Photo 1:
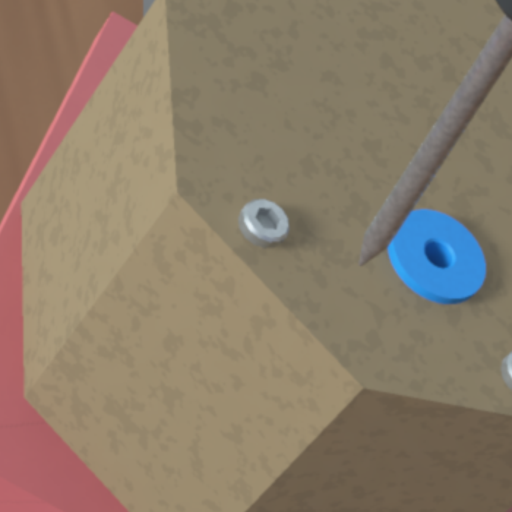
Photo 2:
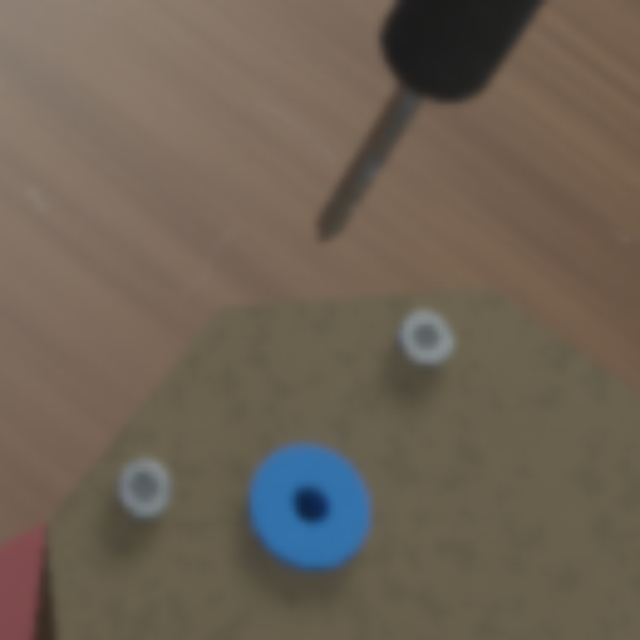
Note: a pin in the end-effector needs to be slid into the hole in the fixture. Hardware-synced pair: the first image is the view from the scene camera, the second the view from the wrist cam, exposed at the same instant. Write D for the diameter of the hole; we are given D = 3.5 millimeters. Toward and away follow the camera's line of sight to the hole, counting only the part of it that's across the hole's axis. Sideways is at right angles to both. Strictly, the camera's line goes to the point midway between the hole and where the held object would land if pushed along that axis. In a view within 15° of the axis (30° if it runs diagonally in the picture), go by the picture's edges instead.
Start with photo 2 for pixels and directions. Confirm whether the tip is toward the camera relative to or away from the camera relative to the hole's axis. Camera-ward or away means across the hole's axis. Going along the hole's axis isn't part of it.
Away
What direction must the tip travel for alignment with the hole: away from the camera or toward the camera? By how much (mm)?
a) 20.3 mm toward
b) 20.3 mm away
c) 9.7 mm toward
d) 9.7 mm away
a
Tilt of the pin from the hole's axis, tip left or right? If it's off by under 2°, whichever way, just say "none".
Left
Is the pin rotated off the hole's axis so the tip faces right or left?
Left
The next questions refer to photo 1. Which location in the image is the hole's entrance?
[439, 253]
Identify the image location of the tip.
[360, 264]
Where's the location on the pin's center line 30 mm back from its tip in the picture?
[487, 69]
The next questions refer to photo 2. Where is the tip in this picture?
[319, 241]
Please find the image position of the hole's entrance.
[310, 505]
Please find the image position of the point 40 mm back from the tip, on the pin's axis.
[436, 51]
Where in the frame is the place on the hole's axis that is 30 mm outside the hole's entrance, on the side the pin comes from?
[356, 394]
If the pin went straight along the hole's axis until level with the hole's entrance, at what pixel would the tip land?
[303, 290]
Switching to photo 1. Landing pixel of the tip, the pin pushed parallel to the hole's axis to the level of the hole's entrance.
[307, 324]
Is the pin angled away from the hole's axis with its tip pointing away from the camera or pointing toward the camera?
Toward
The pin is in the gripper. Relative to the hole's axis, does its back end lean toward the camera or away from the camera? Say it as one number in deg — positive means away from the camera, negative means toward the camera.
2
